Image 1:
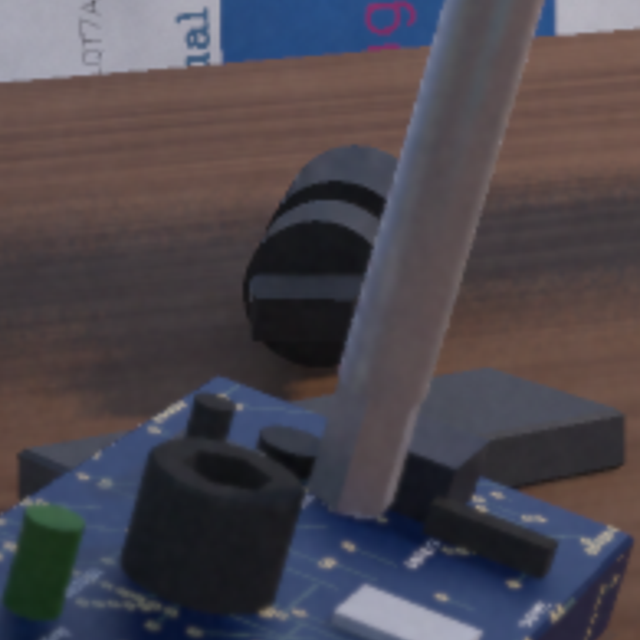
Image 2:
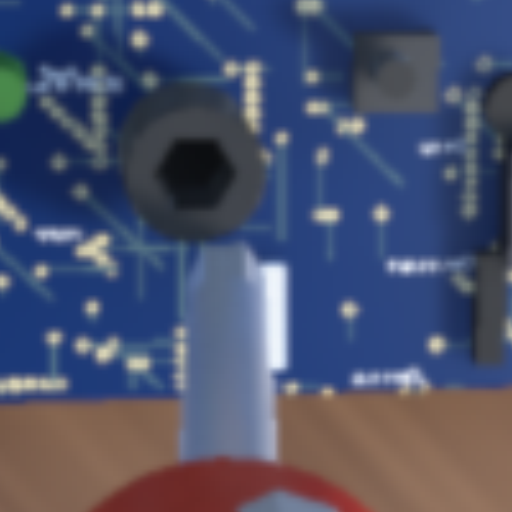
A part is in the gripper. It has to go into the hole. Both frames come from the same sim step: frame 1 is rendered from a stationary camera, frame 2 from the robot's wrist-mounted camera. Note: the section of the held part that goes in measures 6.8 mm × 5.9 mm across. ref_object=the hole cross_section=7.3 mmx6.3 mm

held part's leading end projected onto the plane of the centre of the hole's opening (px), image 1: (347, 503)
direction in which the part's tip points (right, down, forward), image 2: [-0.01, -0.31, 0.95]
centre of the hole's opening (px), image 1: (227, 470)
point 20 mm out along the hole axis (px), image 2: (215, 238)
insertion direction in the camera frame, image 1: [-0.24, 0.92, 0.31]
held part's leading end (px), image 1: (348, 499)
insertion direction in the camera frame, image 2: [-0.10, -0.29, 0.95]
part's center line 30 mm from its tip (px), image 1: (453, 141)
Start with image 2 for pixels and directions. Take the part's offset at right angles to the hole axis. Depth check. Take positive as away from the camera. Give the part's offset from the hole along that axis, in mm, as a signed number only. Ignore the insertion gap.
+9.4
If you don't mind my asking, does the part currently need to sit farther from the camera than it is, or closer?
closer
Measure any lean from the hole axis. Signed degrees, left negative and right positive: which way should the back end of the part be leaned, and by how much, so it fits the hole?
+5°
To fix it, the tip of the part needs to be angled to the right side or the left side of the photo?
It needs to be angled to the left side.
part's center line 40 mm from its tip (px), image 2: (228, 455)
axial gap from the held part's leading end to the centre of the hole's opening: 0.4 mm
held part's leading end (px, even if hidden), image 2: (226, 276)
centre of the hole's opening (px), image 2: (195, 174)
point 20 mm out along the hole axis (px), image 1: (295, 227)
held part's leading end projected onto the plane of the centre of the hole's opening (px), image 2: (226, 274)
